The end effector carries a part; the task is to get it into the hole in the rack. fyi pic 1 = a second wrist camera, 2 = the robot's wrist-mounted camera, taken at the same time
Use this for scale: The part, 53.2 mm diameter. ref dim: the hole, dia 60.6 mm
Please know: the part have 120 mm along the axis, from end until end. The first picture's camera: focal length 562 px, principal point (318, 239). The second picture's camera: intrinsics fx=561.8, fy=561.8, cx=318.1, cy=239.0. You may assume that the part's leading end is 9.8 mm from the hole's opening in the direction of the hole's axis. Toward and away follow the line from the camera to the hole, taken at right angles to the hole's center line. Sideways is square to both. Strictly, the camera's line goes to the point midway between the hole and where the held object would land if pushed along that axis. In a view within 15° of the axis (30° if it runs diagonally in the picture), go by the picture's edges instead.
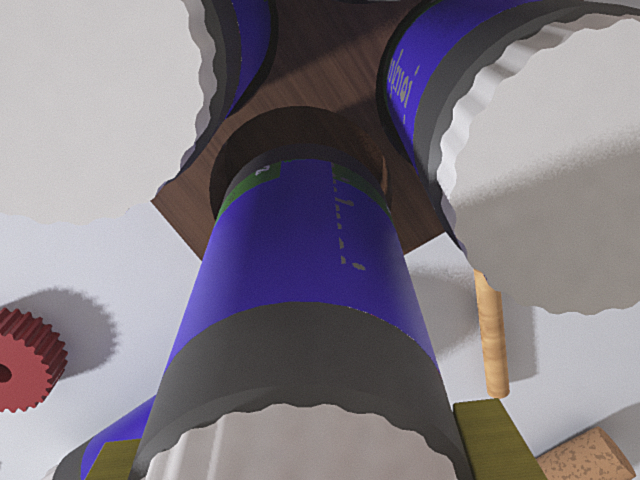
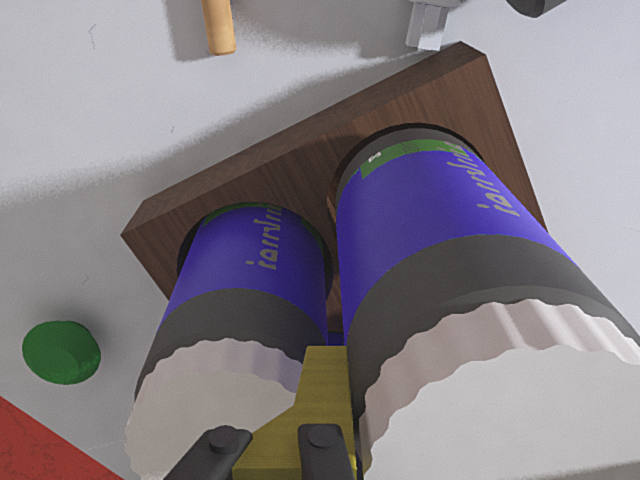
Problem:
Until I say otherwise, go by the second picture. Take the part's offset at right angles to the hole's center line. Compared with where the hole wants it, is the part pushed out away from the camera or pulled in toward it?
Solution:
Pulled in
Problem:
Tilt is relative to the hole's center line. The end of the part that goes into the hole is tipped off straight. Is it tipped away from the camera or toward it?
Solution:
away
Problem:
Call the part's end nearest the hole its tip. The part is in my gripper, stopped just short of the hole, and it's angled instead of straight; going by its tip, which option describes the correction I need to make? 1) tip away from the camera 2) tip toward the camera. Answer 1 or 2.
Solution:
2
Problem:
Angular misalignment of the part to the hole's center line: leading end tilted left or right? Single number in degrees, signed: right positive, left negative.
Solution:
0
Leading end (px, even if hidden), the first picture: (305, 221)
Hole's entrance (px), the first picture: (300, 197)
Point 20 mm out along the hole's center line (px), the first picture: (298, 221)
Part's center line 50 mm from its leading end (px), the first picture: (304, 311)
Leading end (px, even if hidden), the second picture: (411, 202)
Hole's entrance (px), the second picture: (409, 204)
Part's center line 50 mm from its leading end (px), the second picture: (439, 270)
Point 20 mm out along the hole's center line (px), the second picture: (419, 227)
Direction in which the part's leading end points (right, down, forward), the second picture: [0.00, -0.42, 0.91]
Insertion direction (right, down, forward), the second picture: [-0.02, -0.45, 0.89]
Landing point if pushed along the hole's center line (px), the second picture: (407, 192)
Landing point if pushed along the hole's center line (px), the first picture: (306, 210)
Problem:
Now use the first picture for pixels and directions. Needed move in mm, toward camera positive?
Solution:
4 mm
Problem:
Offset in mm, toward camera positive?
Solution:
-4 mm
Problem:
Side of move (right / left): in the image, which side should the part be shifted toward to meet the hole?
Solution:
Left
